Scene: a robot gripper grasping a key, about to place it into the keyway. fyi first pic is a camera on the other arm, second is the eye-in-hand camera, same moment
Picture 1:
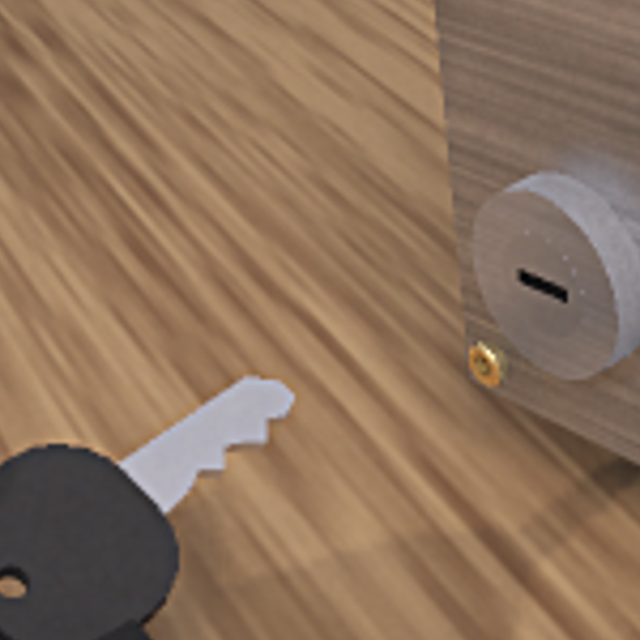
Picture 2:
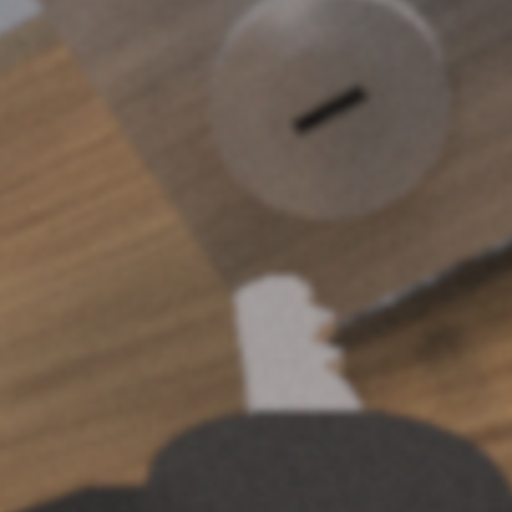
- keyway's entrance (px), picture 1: (542, 285)
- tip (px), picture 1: (286, 393)
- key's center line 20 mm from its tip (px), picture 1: (168, 475)
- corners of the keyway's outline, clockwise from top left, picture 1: (517, 267), (567, 289), (568, 303), (519, 282)
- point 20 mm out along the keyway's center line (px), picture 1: (429, 347)
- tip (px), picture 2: (280, 286)
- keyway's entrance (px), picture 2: (329, 110)
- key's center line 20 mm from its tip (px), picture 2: (303, 395)
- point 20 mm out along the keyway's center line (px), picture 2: (333, 178)
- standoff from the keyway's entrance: 38.5 mm
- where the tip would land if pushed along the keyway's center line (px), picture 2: (284, 133)
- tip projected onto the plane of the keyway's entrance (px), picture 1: (511, 271)
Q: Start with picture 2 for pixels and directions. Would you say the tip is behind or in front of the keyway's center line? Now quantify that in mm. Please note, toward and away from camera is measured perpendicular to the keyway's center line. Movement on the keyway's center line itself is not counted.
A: 2.7 mm behind
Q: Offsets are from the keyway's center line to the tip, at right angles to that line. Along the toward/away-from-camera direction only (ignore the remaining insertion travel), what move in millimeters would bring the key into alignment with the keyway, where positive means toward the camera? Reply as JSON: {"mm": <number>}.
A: {"mm": 2.7}
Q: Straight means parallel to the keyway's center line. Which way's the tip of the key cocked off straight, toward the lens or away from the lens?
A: Away
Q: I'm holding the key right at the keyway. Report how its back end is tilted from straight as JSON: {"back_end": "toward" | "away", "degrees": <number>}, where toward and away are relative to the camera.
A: {"back_end": "toward", "degrees": 2}
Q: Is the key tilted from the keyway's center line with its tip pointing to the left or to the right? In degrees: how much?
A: 6° left
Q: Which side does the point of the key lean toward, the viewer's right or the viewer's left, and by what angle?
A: The viewer's left, 6°
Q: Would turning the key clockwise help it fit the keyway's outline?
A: No.
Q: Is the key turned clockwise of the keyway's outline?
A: Yes.
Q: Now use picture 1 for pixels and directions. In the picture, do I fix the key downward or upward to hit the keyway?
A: Fix it downward in the picture.
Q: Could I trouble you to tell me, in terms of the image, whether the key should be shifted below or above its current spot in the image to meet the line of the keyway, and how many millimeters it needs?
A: Below, 3.6 mm
